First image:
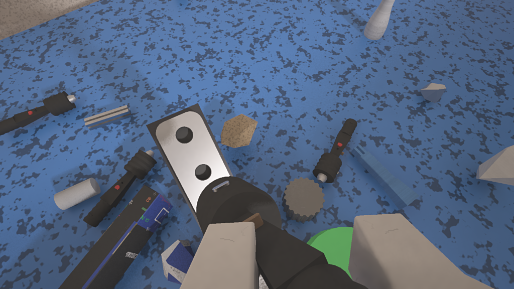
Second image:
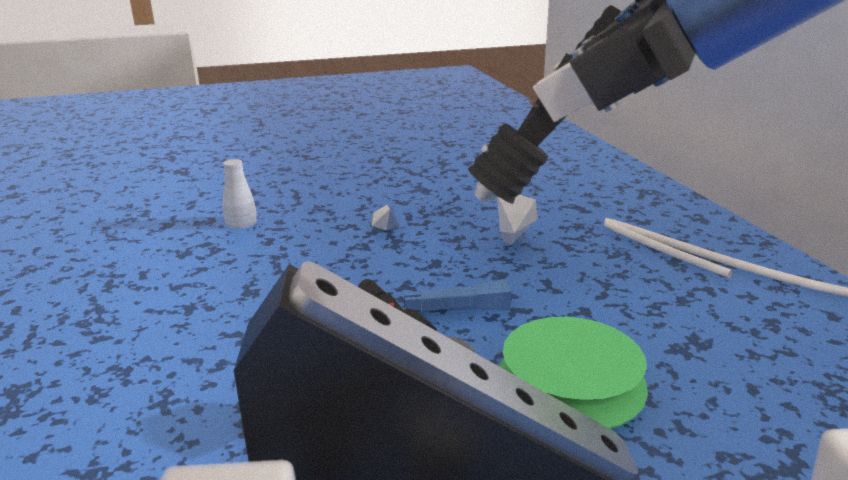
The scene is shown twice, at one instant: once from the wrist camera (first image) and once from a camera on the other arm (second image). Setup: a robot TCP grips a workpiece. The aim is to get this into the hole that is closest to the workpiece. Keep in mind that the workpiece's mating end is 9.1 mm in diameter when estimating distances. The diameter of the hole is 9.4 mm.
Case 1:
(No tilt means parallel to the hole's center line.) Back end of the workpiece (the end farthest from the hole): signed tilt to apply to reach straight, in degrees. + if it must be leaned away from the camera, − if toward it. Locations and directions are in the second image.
-3°
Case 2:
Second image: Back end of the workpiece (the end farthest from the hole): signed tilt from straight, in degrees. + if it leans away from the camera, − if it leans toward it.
3°
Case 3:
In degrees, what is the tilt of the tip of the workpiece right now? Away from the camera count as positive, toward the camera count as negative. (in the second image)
-3°
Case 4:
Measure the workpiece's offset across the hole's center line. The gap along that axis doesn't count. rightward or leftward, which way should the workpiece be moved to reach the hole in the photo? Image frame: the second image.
leftward
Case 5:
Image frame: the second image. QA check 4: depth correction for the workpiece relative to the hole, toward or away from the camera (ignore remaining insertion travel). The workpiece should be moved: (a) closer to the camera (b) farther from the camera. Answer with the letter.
a
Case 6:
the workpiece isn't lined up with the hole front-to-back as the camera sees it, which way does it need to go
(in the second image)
forward, toward the camera
